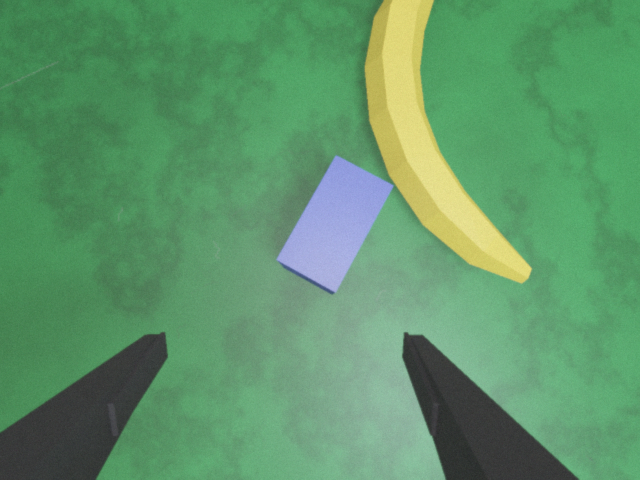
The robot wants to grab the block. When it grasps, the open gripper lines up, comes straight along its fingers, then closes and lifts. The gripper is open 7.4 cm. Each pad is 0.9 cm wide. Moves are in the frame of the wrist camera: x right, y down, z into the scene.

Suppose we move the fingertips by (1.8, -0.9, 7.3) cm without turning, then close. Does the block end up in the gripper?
No.

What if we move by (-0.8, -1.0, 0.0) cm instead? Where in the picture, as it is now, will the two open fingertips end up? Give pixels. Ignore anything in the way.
(140, 312) and (376, 313)

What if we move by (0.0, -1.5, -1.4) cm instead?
(149, 304) and (412, 305)
